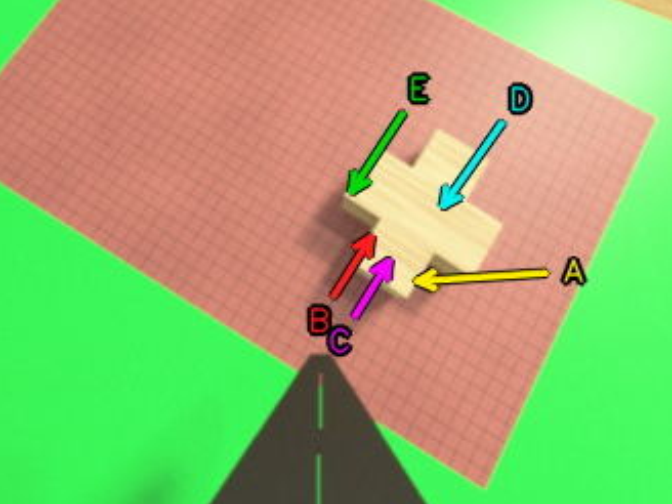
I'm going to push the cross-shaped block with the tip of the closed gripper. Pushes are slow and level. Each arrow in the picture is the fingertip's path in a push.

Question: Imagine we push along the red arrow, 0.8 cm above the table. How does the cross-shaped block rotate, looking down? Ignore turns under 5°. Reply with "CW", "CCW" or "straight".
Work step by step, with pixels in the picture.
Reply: The push goes from (333, 295) to (371, 237).
In the picture, it goes mostly up.
The center of mass is at (416, 215). Projected to the push's height, it's at (412, 217).
The push's line passes left of the center of mass.
Pushing up, left of the center of mass, turns it clockwise.
Answer: CW
